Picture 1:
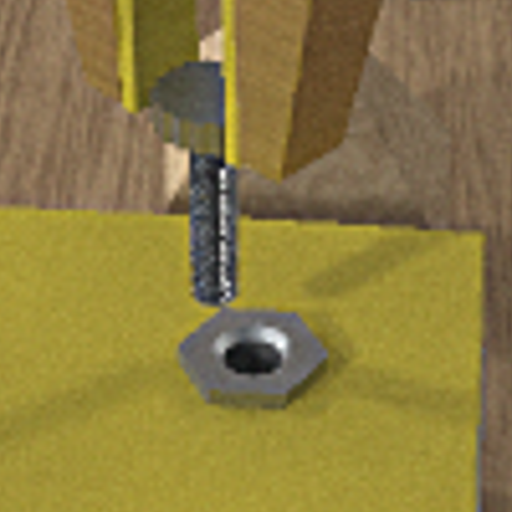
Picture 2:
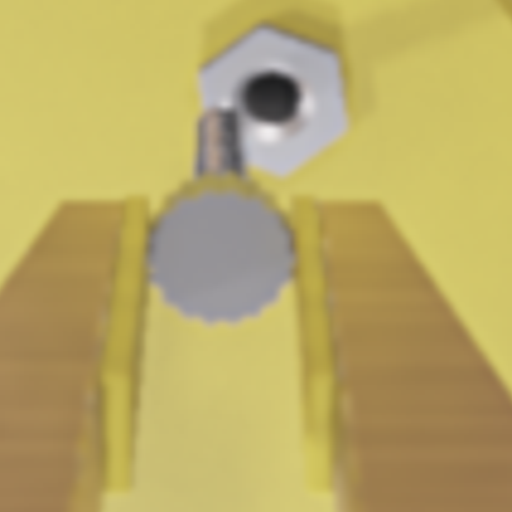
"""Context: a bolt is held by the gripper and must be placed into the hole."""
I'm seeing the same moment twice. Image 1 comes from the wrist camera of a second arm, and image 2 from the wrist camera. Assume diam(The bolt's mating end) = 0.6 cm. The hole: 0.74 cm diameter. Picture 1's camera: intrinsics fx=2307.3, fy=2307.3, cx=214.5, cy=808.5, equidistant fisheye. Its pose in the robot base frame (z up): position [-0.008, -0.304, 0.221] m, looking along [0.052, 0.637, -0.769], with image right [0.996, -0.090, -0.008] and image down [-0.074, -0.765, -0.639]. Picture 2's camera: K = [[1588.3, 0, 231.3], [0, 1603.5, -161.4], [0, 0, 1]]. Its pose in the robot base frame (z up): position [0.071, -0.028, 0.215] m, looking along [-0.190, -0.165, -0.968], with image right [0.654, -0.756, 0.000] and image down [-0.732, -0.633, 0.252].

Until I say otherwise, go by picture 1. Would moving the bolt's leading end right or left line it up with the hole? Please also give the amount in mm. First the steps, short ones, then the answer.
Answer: Tip at (215, 293), hole at (252, 350)
Gap along the axis ≈ 5.9 mm
Pushed straight in, it lands at (215, 330)
Its miss has a component of 37.5 px left
Scale that way ≈ 8.06 px/mm
Offset = 37.5 / 8.06 = 4.7 mm
Answer: right, 4.7 mm

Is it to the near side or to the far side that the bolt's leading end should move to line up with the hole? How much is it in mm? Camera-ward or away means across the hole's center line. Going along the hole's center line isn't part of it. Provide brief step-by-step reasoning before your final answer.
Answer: Picture 1: tip at (215, 293), hole at (252, 350)
Picture 2: tip at (221, 127), hole at (272, 102)
Let g be the gap along the axis, d the offset away from picture 1's camera, and s the offset to the right in picture 1
s ≈ -4.6 mm
In picture 1 it looks 7.0 mm out along the axis: 0.78 g + 0.63 d + 0.01 s = 7.0
In picture 2 it looks 2.4 mm out along the axis: 0.41 g - 0.7 d - 0.59 s = 2.4
Solving: g = 5.9 mm, d = 3.9 mm
Answer: near side, 3.9 mm
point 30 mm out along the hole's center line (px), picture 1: (253, 149)
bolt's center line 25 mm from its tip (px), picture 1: (213, 125)
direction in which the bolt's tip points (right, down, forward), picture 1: [0.01, 0.64, 0.77]
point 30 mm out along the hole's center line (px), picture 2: (280, 226)
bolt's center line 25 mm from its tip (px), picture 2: (220, 235)
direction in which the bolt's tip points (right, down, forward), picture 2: [0.00, -0.25, 0.97]
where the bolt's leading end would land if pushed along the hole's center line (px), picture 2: (221, 105)
